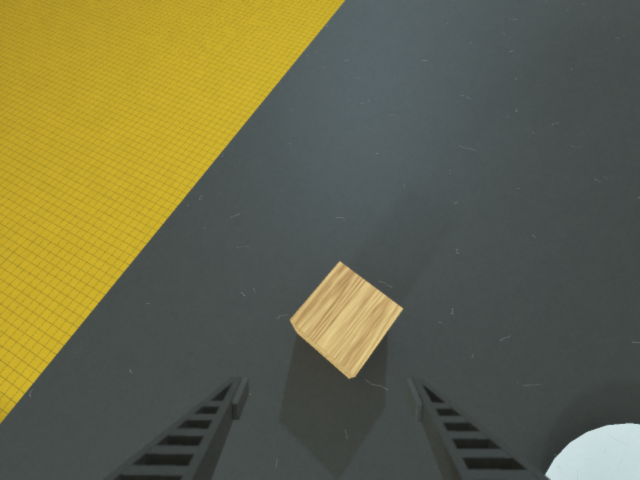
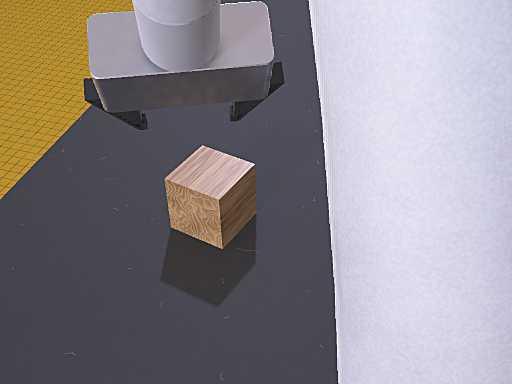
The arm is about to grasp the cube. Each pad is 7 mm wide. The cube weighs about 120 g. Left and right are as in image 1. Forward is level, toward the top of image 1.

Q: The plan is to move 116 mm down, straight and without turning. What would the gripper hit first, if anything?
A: Nothing

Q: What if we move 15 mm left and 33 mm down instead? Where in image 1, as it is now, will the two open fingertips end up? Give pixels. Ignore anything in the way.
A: [234, 385] and [359, 386]

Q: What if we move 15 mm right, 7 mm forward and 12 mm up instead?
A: [282, 366] and [449, 366]

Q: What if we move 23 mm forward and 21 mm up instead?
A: [242, 316] and [410, 317]

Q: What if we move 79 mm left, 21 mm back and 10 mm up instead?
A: [13, 450] and [190, 452]

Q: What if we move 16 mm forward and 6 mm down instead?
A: [255, 344] and [397, 344]

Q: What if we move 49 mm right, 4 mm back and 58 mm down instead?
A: [357, 393] and [468, 393]

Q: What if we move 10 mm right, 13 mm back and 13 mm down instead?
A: [276, 420] and [425, 421]
